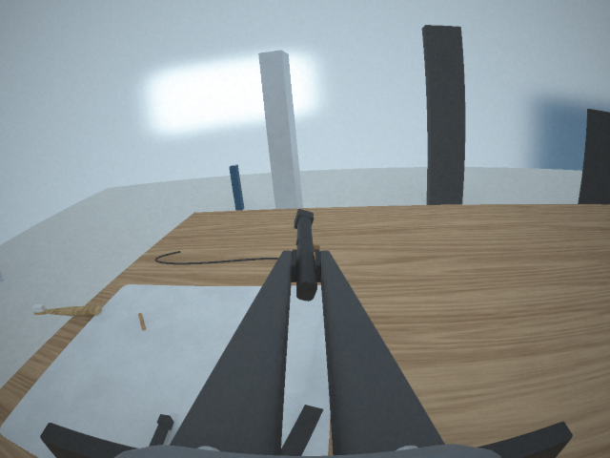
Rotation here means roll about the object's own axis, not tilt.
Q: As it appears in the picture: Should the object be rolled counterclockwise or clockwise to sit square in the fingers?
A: Counterclockwise
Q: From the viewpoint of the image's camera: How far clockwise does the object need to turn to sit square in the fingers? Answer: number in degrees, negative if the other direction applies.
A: -17
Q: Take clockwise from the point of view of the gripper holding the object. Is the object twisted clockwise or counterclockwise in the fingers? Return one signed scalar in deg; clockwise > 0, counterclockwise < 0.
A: 17
